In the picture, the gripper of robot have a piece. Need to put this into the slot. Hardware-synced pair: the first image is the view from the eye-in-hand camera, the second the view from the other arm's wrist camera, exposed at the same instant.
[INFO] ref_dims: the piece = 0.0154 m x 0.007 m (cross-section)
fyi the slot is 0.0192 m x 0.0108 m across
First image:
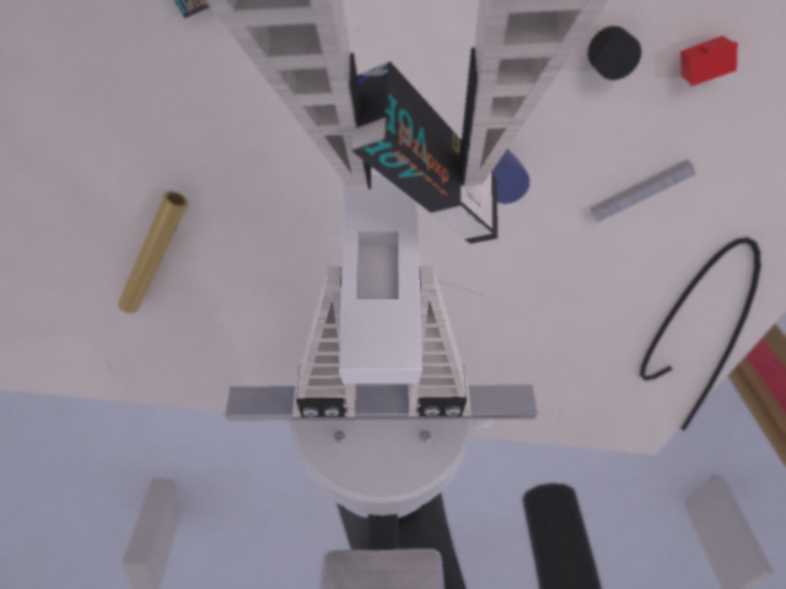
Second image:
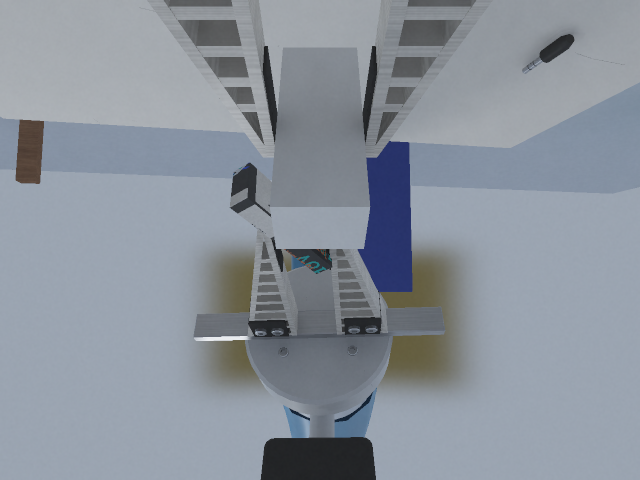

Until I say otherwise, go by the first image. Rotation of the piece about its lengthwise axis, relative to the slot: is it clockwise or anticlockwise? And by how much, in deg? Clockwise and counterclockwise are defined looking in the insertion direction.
Clockwise, 4°
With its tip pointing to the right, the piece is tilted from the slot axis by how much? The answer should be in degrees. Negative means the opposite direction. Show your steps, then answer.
Tip at (484, 211)
30 mm back along its center line: (419, 150)
If it were straight, that would be at (512, 130)
The difference has a component of 88.0 px to the left
At about 5.34 px/mm, that's 88.0 / 5.34 = 16.5 mm
Its back end leans asin(16.5 / 30) = 33° that way, so its tip points to the right
So: 33
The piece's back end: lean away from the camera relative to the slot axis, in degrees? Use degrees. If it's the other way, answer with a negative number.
-9
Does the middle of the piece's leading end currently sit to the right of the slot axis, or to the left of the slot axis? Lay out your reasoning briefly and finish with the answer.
Tip at (484, 211), slot at (377, 264)
Gap along the axis ≈ 15.9 mm
Pushed straight in, it lands at (473, 241)
Its miss has a component of 90.4 px to the right
Scale that way ≈ 3.83 px/mm
Offset = 90.4 / 3.83 = 23.6 mm
So: Right
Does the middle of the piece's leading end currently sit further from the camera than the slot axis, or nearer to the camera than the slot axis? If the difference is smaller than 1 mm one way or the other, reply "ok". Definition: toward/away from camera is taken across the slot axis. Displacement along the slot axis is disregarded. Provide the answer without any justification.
Further
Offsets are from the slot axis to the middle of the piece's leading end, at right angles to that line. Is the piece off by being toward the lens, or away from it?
Away from the lens, 11.1 mm.
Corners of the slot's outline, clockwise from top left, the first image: (357, 231), (398, 231), (399, 299), (356, 299)
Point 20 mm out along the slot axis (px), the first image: (376, 228)
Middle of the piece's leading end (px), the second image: (239, 184)
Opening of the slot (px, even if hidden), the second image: (322, 162)
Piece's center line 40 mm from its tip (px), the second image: (314, 246)
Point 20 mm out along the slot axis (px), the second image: (322, 209)
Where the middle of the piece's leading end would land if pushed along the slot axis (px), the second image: (230, 145)
